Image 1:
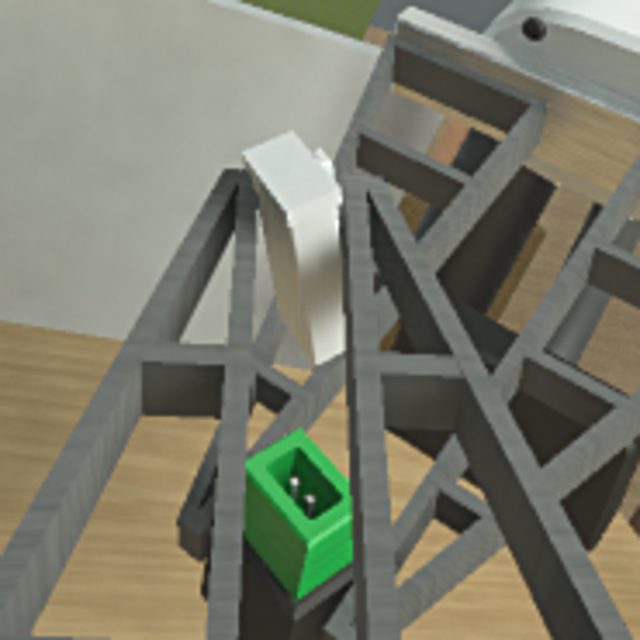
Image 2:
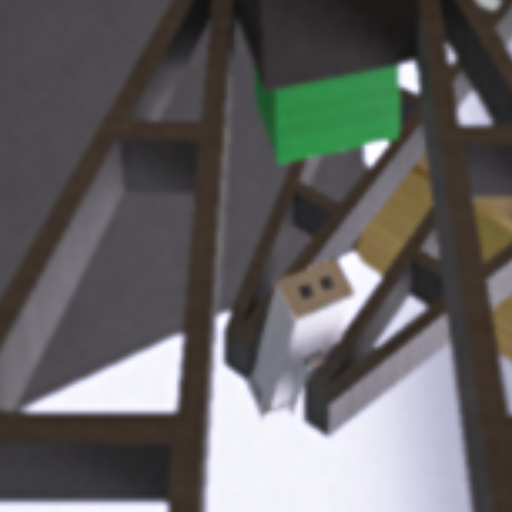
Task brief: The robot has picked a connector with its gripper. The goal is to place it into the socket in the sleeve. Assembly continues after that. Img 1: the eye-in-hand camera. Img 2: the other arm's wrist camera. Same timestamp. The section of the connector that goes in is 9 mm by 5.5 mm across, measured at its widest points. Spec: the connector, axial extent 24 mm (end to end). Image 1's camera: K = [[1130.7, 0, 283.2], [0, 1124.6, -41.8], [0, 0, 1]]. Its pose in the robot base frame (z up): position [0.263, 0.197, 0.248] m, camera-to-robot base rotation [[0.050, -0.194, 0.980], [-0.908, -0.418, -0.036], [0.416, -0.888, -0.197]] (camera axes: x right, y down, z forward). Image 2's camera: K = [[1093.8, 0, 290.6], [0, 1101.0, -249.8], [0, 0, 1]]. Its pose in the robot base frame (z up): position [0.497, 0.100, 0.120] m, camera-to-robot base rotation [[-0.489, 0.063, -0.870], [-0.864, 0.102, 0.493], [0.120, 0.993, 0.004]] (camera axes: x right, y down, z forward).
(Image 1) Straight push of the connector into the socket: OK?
No. Tilt the connector's tail end 14 degrees to the right and 7 degrees further from the camera, pivoting on its leading end. Twist it 13 degrees anticlockwise, as seen from its tail end. Move the connector 2.3 mm to the right and 1.9 mm further from the camera. Then guide it straight in.
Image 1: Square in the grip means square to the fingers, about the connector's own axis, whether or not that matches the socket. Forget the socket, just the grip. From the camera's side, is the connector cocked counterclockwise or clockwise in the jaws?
counterclockwise
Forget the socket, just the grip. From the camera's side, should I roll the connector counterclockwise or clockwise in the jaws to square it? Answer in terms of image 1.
clockwise
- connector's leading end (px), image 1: (316, 329)
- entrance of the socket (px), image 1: (304, 482)
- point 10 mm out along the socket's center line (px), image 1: (316, 428)
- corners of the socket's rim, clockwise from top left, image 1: (263, 466), (298, 445), (345, 498), (310, 522)
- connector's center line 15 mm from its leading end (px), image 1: (300, 234)
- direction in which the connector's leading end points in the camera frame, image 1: [0.13, 0.84, 0.52]
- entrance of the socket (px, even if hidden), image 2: (325, 122)
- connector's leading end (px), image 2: (316, 287)
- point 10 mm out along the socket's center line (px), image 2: (326, 191)
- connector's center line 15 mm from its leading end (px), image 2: (297, 349)
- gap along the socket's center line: 27.8 mm
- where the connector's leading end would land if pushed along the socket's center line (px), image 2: (313, 106)
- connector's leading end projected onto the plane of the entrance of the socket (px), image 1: (283, 490)
